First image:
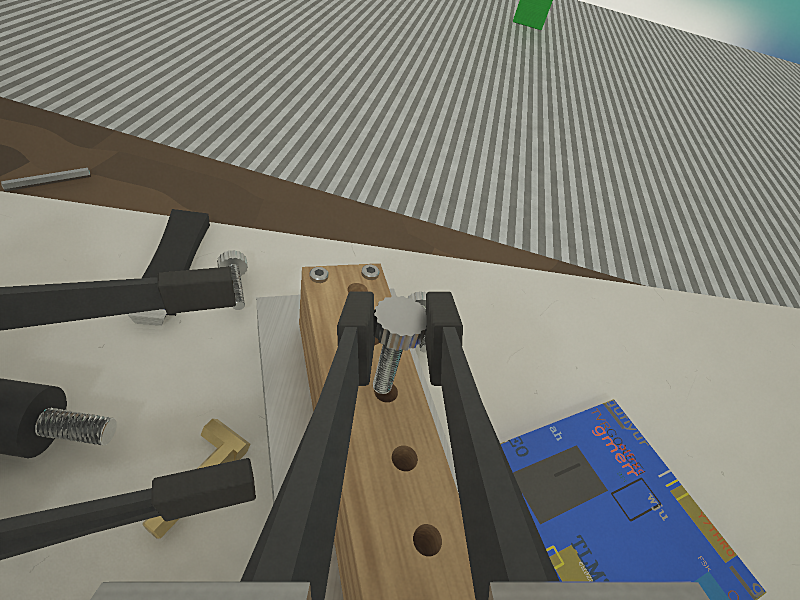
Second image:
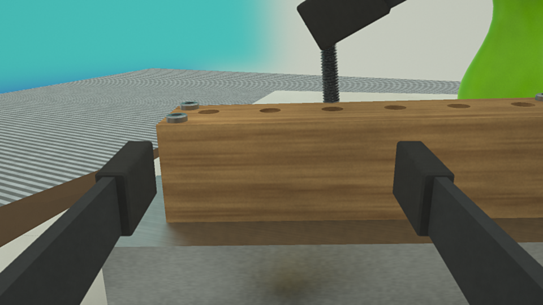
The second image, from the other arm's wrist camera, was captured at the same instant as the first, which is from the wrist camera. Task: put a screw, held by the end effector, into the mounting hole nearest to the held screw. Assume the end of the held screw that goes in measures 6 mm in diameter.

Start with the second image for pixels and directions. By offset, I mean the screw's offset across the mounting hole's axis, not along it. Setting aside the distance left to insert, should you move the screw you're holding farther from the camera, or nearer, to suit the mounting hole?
Farther

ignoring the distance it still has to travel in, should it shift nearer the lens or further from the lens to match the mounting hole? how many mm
further from the lens, 2 mm

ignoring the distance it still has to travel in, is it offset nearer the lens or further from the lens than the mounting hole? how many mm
nearer the lens, 2 mm

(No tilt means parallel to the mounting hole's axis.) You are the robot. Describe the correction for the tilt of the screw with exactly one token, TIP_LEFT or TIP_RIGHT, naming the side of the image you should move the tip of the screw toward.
TIP_LEFT

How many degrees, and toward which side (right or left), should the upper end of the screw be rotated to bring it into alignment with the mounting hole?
3° to the right
